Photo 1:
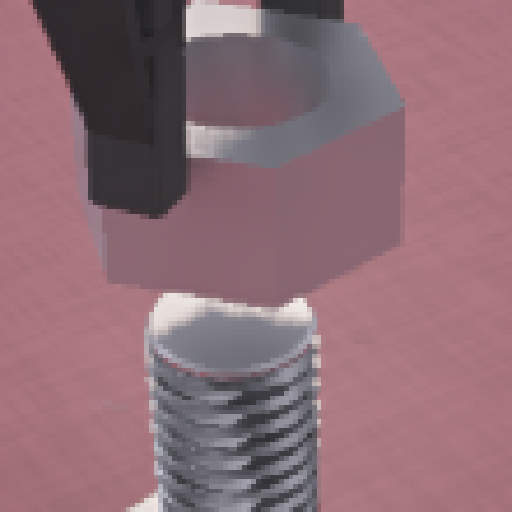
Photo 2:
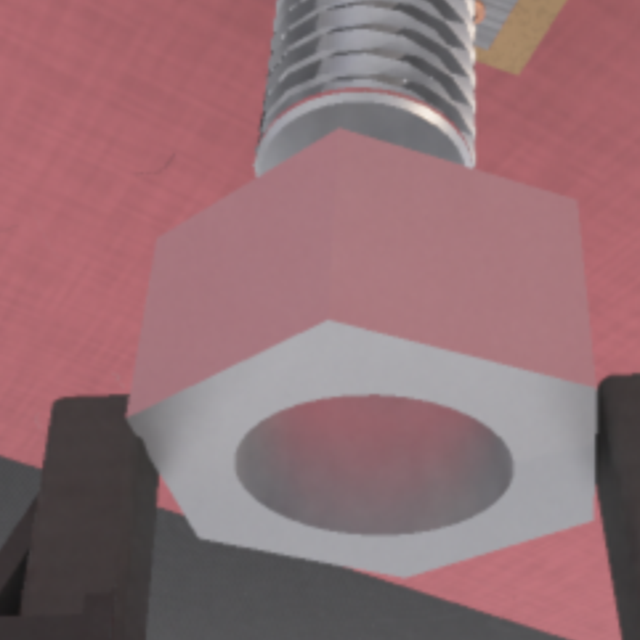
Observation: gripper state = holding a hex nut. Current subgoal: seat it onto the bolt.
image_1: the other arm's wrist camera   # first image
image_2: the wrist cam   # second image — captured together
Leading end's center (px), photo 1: [238, 219]
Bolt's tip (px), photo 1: [231, 319]
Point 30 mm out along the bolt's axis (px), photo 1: [220, 83]
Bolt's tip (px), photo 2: [363, 181]
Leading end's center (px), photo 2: [378, 293]
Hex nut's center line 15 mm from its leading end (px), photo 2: [374, 449]
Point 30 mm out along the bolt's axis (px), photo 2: [341, 476]
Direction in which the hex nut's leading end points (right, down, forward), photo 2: [0.04, -0.84, 0.55]
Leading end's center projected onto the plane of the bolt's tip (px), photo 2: [385, 185]
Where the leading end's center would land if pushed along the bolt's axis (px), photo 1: [241, 311]
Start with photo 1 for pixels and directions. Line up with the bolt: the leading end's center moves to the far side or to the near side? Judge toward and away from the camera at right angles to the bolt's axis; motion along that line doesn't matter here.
Near side
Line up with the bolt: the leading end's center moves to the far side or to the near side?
Near side
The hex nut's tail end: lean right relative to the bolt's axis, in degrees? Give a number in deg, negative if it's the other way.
1
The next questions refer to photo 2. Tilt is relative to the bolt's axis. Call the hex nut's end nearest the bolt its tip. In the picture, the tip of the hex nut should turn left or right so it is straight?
right
